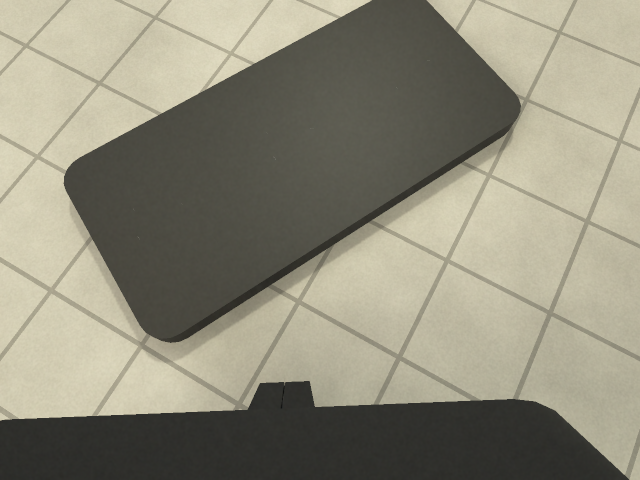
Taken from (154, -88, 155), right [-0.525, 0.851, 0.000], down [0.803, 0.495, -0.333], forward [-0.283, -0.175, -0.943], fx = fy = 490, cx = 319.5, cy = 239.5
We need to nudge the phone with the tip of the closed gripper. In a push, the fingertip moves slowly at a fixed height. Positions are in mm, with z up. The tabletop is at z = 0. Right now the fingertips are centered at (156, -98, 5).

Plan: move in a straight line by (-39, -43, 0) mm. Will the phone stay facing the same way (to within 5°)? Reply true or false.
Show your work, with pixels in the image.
The push goes from (285, 398) to (241, 220).
In the image, it goes mostly up.
The center of mass is at (299, 146).
The push's line passes left of the center of mass.
Pushing up, left of the center of mass, turns it clockwise.
Answer: false
